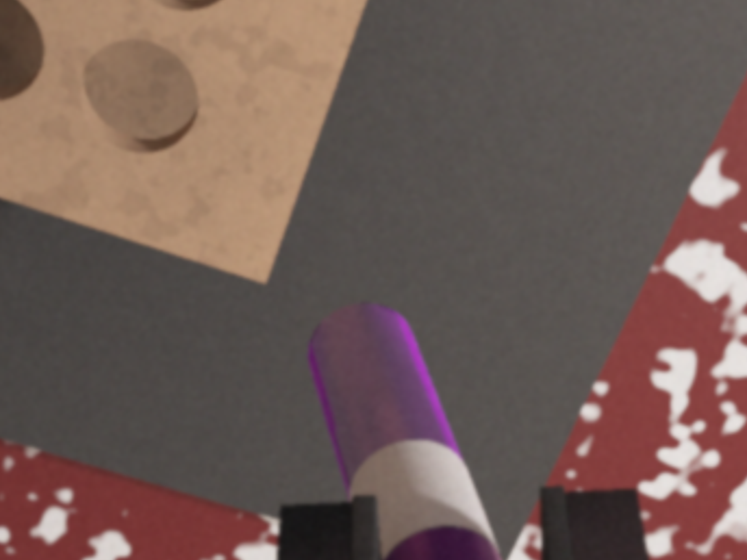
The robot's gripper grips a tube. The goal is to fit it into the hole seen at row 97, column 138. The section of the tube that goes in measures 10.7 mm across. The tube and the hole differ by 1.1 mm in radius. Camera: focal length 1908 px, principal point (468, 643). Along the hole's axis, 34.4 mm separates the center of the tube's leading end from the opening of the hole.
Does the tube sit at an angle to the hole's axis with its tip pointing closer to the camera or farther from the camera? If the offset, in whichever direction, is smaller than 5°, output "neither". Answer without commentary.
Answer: neither
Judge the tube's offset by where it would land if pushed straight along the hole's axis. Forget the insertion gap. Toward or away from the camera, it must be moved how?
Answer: Toward the camera
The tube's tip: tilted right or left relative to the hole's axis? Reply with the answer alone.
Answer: left
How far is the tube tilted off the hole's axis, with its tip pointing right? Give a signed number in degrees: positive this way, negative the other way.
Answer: -10
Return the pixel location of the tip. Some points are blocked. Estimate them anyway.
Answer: (359, 347)
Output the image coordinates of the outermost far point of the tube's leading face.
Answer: (352, 389)
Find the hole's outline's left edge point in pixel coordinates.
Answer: (79, 86)
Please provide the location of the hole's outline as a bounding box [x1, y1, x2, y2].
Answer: [79, 39, 198, 153]
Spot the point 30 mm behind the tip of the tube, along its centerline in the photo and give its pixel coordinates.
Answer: (417, 513)
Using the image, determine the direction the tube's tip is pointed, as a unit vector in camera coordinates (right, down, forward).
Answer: [-0.21, -0.60, 0.77]
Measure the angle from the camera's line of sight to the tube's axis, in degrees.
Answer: 30°
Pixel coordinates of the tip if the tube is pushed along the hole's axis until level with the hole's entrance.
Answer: (363, 194)
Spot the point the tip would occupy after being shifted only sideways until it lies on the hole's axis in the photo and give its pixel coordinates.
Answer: (100, 241)
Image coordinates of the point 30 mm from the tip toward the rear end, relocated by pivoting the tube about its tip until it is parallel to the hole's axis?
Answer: (355, 521)
